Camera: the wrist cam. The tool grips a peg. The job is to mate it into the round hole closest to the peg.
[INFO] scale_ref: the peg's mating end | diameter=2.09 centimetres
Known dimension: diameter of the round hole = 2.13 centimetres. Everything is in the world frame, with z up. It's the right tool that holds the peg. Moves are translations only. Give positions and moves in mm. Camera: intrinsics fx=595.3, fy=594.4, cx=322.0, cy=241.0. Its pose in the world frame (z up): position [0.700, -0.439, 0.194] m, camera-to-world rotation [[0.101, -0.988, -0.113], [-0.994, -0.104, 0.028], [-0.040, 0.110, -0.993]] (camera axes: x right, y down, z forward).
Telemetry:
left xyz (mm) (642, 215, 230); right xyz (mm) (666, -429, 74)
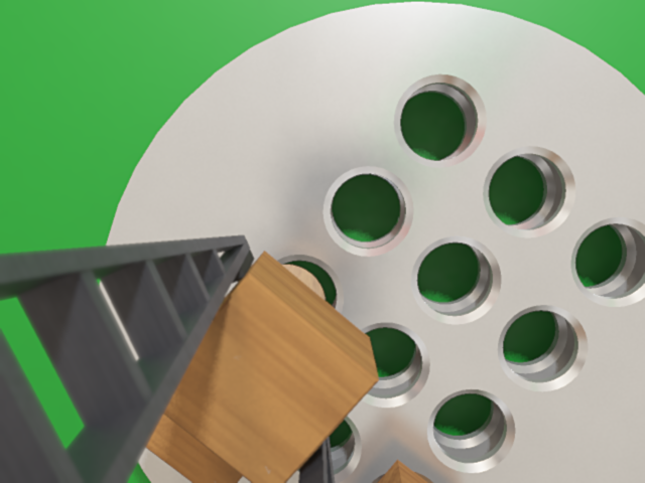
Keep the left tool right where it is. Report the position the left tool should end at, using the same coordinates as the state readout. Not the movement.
(642, 215, 230)
